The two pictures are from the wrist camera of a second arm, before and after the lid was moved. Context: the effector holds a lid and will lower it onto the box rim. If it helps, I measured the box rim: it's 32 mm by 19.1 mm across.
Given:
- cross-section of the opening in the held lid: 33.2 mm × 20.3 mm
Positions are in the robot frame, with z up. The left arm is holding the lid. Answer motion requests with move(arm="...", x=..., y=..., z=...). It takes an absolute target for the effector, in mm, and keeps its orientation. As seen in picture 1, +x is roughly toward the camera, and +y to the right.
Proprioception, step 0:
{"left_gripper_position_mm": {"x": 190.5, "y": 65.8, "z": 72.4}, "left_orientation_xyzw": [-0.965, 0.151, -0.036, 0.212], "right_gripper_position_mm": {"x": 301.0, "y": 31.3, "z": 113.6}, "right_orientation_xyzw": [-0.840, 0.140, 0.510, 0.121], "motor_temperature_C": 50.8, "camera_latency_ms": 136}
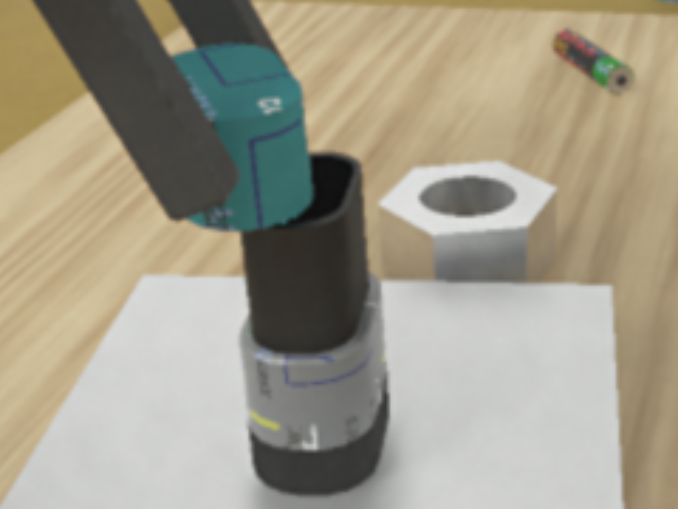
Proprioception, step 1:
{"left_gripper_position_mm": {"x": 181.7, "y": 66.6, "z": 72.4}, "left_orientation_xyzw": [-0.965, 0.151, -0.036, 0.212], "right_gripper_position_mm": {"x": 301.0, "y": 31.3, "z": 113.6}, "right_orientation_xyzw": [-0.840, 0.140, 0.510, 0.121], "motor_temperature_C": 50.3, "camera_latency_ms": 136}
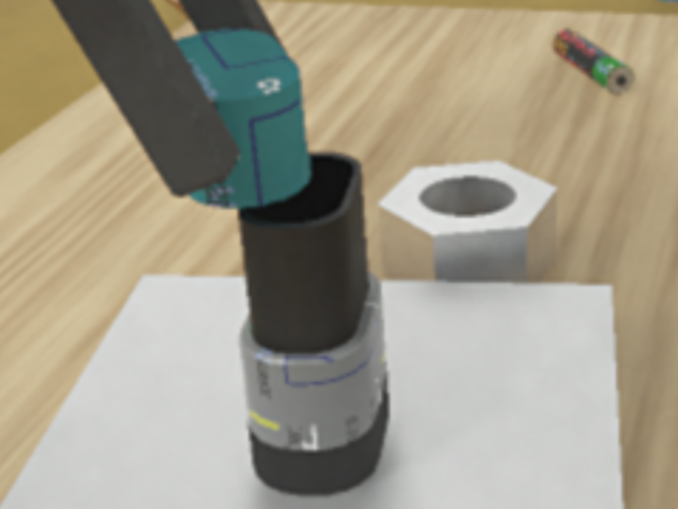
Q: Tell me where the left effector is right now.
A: {"x": 181.7, "y": 66.6, "z": 72.4}
